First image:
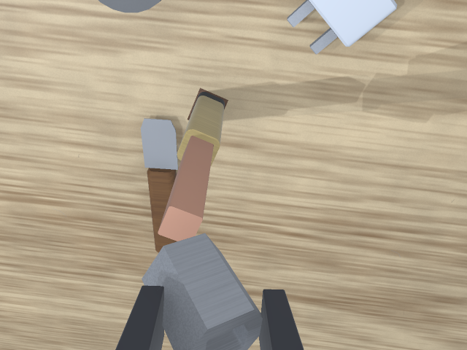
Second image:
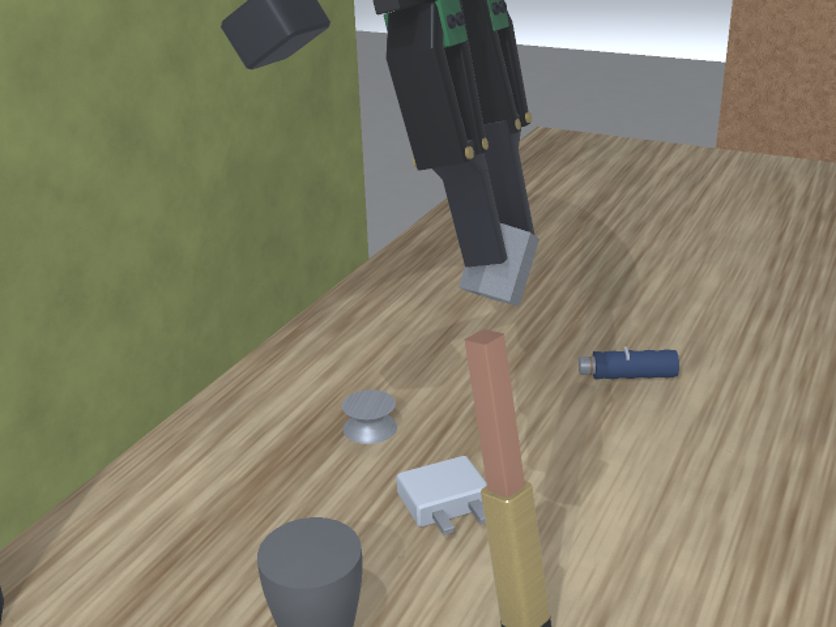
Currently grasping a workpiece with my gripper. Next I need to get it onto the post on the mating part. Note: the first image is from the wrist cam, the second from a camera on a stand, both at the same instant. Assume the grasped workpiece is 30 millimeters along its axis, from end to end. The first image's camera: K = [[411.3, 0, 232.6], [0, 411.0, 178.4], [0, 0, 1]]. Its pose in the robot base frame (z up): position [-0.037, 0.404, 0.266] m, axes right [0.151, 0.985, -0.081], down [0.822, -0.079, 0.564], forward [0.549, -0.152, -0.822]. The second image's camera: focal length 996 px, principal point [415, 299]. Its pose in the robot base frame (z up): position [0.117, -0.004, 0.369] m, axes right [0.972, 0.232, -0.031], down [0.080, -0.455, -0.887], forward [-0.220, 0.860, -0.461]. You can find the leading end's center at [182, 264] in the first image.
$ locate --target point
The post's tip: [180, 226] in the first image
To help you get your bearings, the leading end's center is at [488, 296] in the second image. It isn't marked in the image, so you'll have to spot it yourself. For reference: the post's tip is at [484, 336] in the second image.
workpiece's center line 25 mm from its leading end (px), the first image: [218, 328]
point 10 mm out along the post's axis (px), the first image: [176, 242]
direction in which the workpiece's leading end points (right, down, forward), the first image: [-0.48, -0.59, 0.65]
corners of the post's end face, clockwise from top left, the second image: [463, 339], [483, 328], [505, 333], [485, 344]
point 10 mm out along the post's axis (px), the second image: [481, 315]
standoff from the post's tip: 17.2 mm
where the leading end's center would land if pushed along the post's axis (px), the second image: [494, 334]
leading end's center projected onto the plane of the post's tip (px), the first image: [188, 234]
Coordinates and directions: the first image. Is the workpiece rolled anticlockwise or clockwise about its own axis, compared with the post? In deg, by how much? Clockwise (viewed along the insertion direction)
anticlockwise, 20 degrees
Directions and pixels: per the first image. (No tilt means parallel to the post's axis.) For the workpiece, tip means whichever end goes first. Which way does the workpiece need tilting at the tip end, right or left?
Right
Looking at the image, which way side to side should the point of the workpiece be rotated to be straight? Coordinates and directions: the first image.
Right
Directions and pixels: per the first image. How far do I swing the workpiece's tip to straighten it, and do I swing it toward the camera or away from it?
10°, away from the camera
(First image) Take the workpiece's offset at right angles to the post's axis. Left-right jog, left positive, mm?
3.5 mm
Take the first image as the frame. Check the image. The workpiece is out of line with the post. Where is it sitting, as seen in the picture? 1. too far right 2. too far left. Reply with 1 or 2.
1
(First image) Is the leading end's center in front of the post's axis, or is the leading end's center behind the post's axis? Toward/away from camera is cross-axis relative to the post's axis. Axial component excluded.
behind
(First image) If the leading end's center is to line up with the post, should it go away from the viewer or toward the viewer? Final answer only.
toward
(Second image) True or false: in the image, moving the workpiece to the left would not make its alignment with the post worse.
True
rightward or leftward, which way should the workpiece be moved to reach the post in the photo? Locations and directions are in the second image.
leftward
